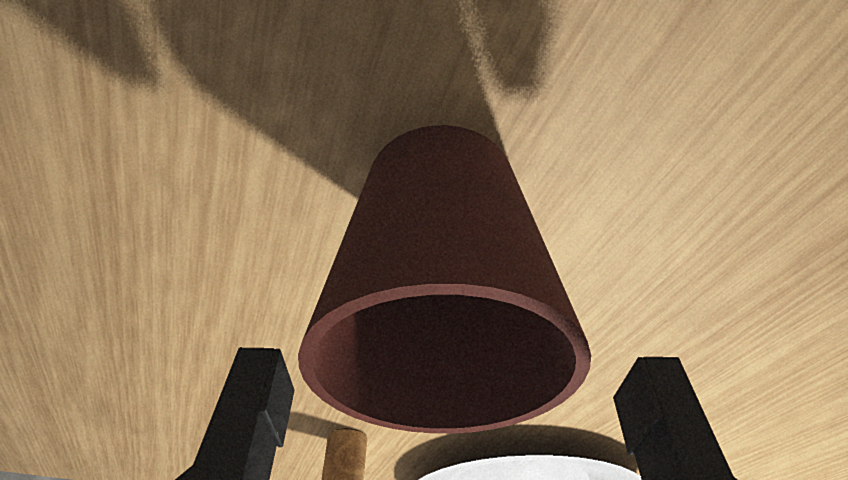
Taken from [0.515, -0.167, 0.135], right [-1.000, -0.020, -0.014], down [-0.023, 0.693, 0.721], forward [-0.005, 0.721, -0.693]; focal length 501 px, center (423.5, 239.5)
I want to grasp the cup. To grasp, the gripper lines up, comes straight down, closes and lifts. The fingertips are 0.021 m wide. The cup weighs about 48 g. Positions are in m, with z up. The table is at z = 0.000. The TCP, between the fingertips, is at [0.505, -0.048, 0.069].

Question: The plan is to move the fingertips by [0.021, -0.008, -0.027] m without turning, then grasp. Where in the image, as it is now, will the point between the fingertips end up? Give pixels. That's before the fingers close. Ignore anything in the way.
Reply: [381, 273]

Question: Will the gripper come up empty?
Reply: Yes
